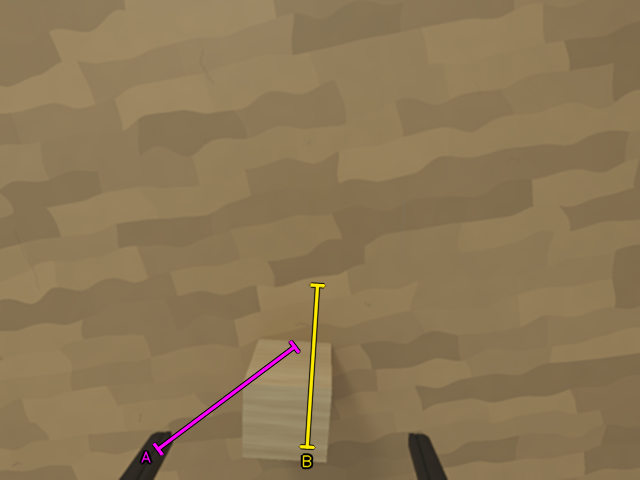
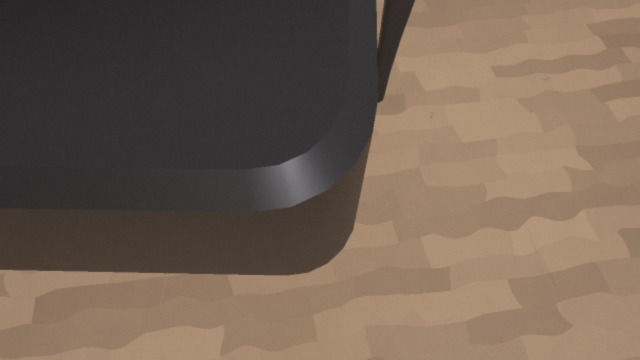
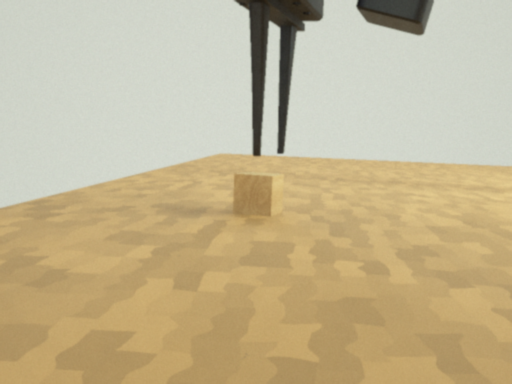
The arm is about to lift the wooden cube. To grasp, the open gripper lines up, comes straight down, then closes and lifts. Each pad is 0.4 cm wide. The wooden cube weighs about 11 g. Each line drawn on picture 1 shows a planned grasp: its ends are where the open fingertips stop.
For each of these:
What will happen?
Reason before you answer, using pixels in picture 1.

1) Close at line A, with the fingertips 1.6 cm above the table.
Open fingertips: [158, 449] and [294, 346]
Way in: clear.
The fingers overlap it by 1.0 cm from their tips.
They meet a corner or a slope.
That's too steep for friction to hold.
Answer: It slips out as the fingers close.
